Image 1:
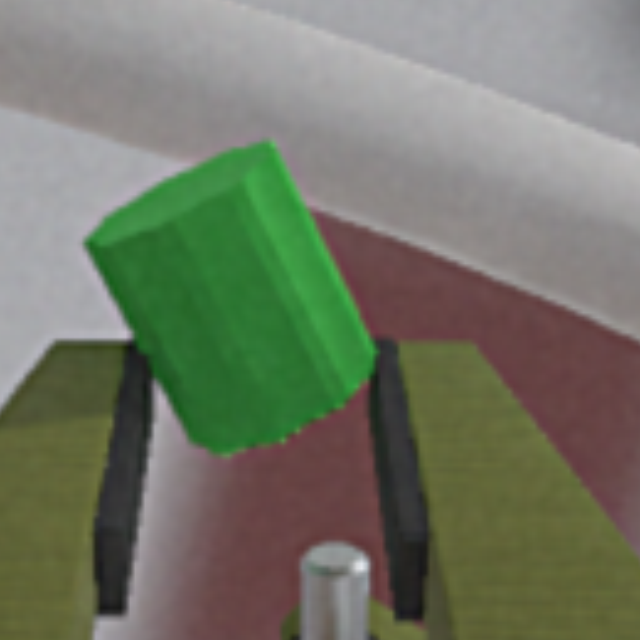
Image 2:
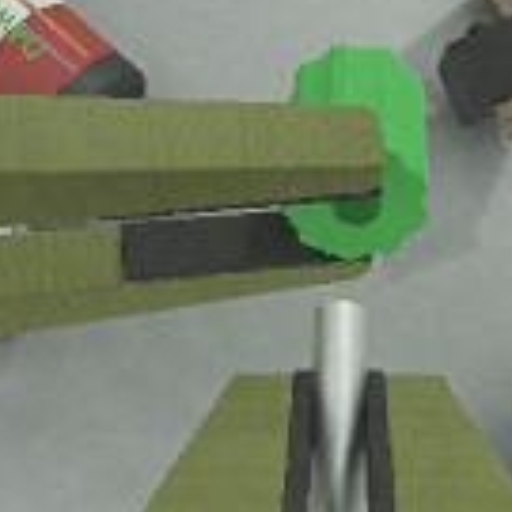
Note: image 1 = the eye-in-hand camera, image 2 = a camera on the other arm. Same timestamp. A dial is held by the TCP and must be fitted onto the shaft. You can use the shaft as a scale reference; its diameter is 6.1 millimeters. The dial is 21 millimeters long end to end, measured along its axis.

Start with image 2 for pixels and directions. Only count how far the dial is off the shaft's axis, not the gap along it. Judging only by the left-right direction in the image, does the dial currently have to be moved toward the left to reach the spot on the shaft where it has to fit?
Yes

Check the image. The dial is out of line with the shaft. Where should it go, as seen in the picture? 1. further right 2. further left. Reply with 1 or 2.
2

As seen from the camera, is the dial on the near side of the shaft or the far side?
far

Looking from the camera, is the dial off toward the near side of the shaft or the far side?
Far side

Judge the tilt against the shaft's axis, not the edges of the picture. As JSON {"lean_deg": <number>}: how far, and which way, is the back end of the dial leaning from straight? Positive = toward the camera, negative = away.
{"lean_deg": -25}

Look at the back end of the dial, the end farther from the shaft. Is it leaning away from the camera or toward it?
Away

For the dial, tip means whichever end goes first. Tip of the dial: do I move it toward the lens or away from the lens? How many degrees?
Away from the lens, 25°
